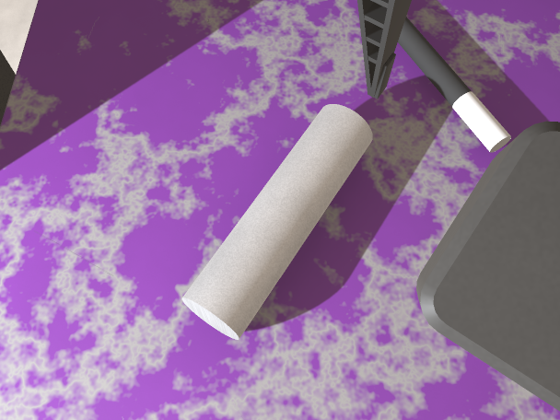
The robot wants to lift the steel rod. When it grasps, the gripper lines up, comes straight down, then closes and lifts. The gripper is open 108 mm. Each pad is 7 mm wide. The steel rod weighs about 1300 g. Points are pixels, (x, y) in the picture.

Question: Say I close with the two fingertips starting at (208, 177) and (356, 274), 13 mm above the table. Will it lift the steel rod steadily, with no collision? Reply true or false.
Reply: true
